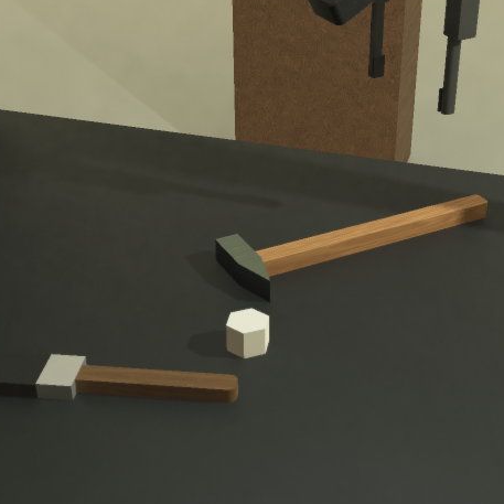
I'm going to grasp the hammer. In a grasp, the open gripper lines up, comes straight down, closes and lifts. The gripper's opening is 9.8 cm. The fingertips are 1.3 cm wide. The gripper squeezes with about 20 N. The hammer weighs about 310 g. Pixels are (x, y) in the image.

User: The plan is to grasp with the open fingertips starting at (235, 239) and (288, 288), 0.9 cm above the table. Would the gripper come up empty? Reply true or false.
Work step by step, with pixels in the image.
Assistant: Way in: clear.
The fingers overlap it by 1.3 cm from their tips.
Width at the pads: 5.4 cm
Once gripped, the pads press on it head-on.
Weight: about 310 g
Center of mass: (266, 259), 1.1 cm horizontally from the middle of where it's gripped
The pads can hold that.
Answer: false
